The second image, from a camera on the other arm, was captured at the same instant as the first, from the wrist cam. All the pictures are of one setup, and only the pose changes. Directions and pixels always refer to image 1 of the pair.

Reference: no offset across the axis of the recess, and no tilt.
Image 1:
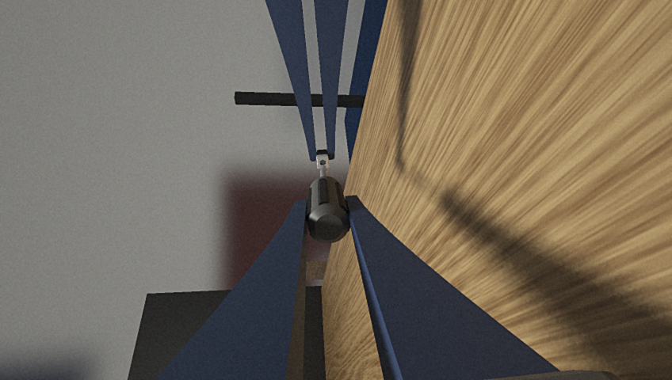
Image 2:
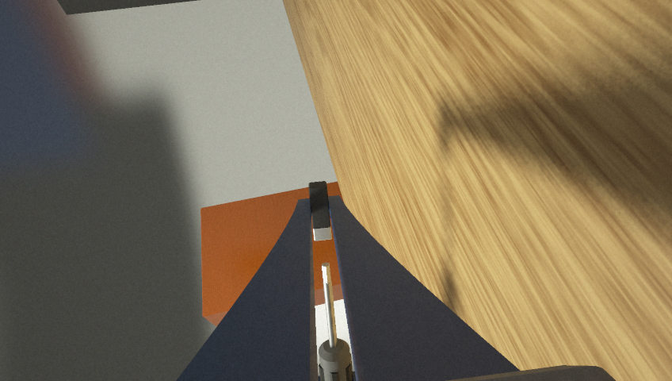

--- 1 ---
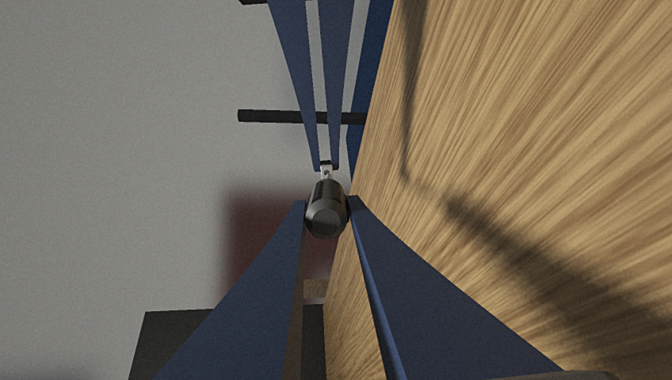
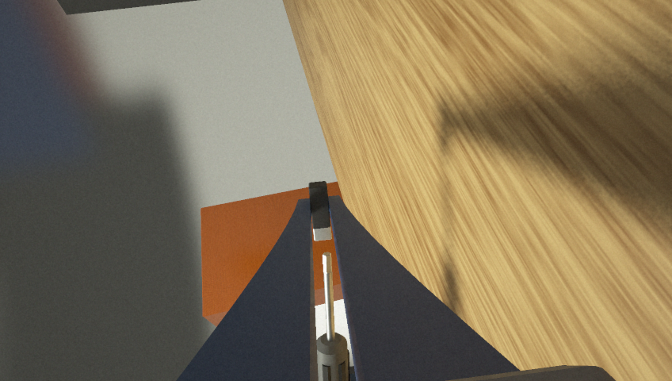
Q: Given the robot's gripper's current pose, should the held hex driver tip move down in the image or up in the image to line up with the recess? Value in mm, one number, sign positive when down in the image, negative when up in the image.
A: -0.3
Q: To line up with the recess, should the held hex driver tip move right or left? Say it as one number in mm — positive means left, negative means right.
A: 1.3
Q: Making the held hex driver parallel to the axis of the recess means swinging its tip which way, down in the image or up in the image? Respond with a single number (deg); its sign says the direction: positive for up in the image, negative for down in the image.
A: 2
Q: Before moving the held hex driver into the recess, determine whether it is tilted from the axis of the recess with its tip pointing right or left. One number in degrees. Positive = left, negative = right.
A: -3
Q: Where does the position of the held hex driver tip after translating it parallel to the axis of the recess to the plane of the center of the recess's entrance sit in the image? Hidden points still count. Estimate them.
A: [328, 173]

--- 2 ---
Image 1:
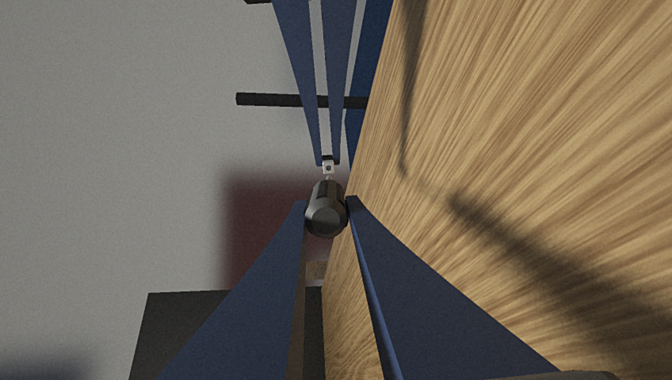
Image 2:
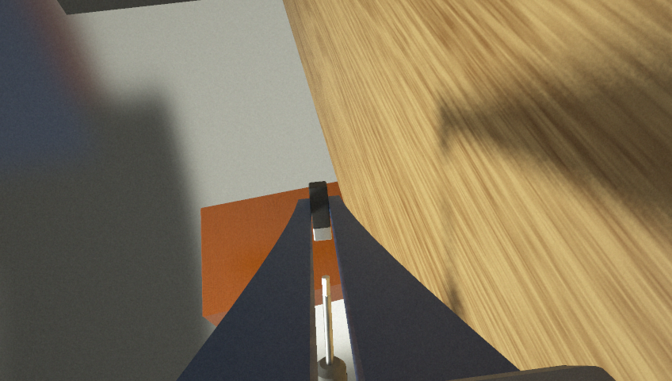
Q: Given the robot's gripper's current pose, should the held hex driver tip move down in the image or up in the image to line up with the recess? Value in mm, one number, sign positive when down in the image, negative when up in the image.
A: -1.2
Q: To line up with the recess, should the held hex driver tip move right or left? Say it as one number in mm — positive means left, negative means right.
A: -0.5
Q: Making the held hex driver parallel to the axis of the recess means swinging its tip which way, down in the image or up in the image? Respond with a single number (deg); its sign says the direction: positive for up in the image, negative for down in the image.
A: 6
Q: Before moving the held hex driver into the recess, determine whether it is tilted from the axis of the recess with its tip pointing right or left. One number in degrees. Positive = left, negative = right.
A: -3
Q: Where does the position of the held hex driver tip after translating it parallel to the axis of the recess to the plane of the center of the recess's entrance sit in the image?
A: [328, 169]
